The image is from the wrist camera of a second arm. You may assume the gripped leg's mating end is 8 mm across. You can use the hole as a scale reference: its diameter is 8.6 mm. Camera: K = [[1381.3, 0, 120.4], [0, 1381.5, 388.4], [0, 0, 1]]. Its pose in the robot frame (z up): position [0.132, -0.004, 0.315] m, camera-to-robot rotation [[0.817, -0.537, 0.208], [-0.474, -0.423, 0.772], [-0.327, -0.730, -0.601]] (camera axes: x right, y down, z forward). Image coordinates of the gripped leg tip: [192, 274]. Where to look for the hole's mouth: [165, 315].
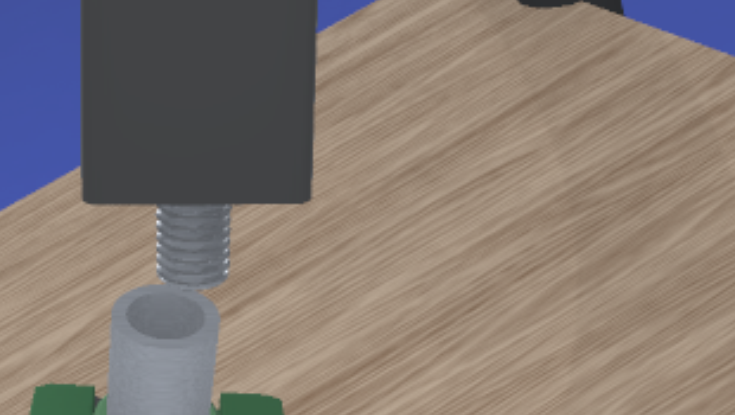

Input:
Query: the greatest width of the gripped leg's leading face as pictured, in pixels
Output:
71 px

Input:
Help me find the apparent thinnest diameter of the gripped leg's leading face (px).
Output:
33 px

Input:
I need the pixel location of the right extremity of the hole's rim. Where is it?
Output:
[205, 318]

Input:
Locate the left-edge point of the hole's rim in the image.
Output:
[126, 312]

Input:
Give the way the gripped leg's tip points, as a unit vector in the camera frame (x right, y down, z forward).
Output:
[0.02, 0.84, 0.54]

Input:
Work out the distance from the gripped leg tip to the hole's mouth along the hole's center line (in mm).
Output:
4.7 mm

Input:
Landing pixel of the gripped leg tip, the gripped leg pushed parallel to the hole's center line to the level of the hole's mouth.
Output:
[189, 309]

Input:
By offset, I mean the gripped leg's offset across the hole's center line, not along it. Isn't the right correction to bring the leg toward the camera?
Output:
Yes

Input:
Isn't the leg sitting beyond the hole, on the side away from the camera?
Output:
Yes

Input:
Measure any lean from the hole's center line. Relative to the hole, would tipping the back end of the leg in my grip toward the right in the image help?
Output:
Yes

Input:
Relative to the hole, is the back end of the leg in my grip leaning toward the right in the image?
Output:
No

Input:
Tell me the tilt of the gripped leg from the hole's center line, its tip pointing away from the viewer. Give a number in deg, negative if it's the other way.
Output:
-7

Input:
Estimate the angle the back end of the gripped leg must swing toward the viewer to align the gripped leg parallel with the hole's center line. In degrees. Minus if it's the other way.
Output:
+7

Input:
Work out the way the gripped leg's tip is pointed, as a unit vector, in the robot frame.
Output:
[-0.33, 0.05, -0.94]

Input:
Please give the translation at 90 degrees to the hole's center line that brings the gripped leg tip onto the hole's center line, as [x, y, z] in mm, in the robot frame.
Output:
[-2.7, 0.2, 1.0]

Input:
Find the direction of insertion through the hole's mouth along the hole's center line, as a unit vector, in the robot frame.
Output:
[-0.32, 0.18, -0.93]
